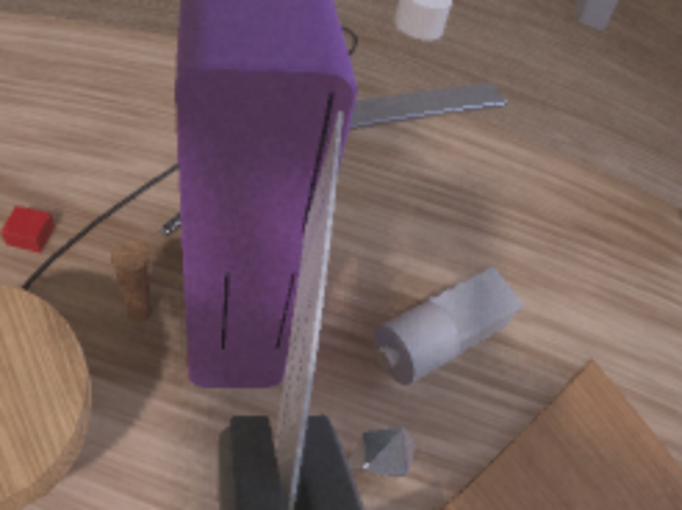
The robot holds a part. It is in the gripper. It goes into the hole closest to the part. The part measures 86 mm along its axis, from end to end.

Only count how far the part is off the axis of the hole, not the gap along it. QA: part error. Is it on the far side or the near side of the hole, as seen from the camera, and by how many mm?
Near side, 5.8 mm
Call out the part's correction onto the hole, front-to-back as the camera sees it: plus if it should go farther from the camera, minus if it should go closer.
+5.8 mm
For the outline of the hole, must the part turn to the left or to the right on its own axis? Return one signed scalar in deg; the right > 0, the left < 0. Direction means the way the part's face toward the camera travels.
0.1
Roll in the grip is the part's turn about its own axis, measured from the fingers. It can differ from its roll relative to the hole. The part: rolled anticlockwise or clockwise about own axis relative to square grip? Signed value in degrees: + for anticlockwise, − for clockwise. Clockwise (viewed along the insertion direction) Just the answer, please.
1.1
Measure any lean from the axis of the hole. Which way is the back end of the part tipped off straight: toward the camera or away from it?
The back end is tipped away from the camera.
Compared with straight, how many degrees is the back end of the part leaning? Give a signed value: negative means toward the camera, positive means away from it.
+9.6°
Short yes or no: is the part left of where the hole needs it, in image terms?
No
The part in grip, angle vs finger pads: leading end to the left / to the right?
right
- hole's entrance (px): [315, 172]
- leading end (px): [321, 176]
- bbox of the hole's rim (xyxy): [300, 95, 334, 233]
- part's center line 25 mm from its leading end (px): [310, 269]
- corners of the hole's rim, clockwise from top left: [328, 95], [334, 95], [305, 233], [300, 233]
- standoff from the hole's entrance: 6.8 mm
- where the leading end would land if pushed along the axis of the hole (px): [318, 156]
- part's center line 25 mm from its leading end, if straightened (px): [333, 260]
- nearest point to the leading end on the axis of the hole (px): [318, 192]
